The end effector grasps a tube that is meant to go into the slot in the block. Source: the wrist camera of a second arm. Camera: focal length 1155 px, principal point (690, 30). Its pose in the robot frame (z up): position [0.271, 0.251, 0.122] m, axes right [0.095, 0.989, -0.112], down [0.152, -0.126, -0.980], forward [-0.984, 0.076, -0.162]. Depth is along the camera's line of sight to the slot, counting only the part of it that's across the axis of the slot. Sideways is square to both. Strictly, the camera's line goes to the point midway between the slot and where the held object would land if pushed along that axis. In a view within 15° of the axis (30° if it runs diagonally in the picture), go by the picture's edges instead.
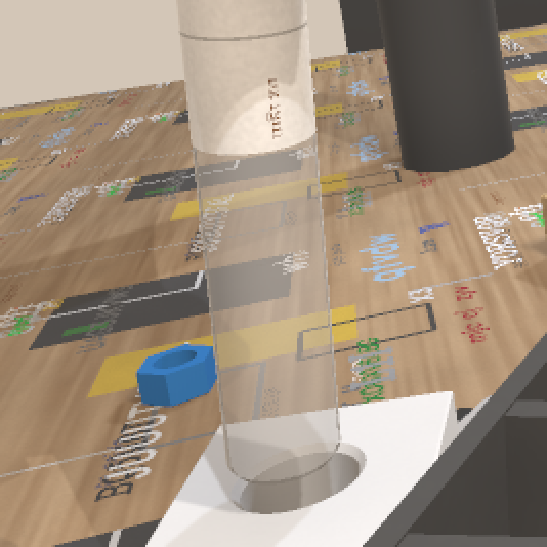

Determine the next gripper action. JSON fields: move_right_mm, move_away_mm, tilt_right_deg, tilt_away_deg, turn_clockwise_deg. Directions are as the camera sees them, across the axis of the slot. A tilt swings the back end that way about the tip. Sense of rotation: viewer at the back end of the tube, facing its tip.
{"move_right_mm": 1.3, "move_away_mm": 2.0, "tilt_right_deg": -4, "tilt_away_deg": 6, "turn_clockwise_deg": 0}

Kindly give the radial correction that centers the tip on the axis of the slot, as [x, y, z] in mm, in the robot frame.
[-2.4, 0.6, 0.0]

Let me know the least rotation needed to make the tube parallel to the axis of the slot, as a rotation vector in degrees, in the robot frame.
[6, -4, 0]

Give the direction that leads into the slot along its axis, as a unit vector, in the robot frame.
[0.00, 0.00, -1.00]

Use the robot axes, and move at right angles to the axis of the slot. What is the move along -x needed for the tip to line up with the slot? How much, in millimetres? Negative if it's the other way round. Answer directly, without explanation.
2.4
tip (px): (284, 454)
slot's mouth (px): (299, 475)
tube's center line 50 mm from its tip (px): (251, 98)
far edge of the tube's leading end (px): (280, 429)
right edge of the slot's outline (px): (358, 458)
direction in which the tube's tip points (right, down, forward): [0.00, 0.97, 0.23]
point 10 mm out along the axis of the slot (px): (287, 408)
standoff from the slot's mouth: 4.6 mm
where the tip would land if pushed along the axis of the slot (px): (290, 485)
